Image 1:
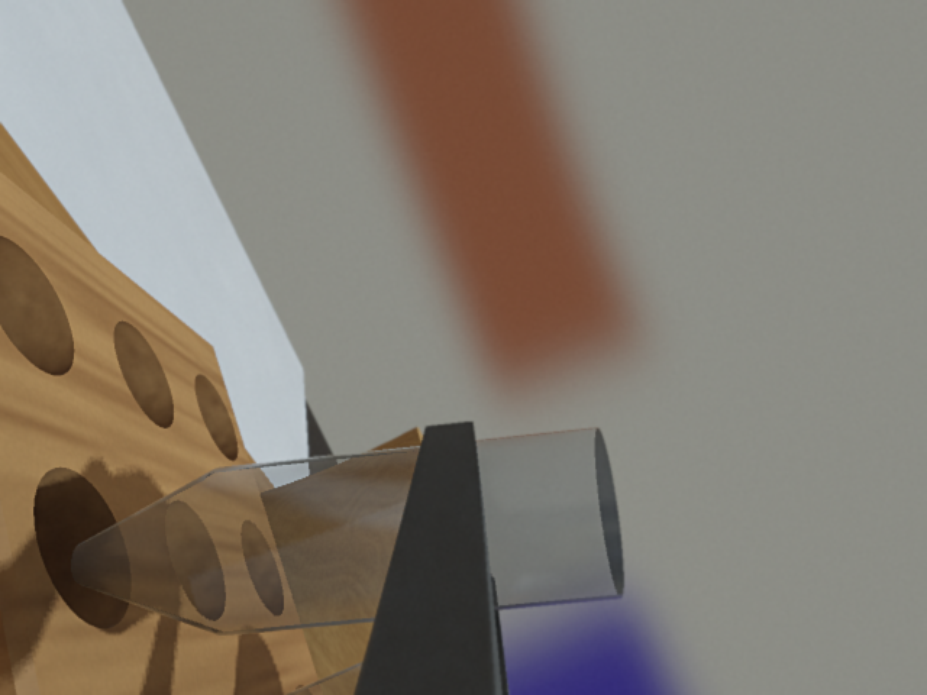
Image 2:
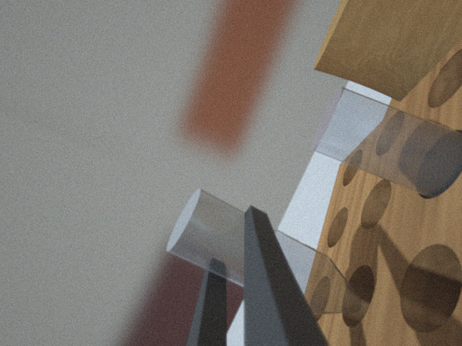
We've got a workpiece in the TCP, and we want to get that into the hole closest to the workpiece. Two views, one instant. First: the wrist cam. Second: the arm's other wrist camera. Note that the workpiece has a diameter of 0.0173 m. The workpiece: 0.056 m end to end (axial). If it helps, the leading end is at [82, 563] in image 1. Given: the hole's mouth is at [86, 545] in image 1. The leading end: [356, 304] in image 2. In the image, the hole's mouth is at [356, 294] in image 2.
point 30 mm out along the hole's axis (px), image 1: [337, 442]
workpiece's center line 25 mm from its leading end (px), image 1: [312, 540]
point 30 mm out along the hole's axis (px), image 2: [263, 255]
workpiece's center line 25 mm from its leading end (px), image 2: [285, 269]
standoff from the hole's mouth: 1 mm
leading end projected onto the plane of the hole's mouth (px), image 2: [358, 305]
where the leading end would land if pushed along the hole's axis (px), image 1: [75, 566]

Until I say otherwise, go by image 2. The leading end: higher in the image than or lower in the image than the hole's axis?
lower

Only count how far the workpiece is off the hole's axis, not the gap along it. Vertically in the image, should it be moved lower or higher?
Higher

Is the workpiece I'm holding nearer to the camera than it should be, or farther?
It's nearer than it should be.

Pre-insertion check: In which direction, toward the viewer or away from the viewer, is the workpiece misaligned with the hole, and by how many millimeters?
Toward the viewer, 3 mm

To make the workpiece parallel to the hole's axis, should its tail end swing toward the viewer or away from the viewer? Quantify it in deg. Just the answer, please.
17 degrees away

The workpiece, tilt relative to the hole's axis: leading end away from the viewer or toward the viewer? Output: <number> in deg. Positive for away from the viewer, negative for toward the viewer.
17

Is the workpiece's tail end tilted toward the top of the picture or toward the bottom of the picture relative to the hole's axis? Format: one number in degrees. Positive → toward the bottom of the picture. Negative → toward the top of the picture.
-3

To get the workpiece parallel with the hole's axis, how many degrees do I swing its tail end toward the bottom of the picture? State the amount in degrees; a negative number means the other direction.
3

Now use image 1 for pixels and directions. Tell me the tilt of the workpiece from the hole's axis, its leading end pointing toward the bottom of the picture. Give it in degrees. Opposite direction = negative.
-16

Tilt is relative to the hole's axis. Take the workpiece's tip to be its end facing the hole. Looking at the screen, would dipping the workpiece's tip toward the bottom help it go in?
Yes
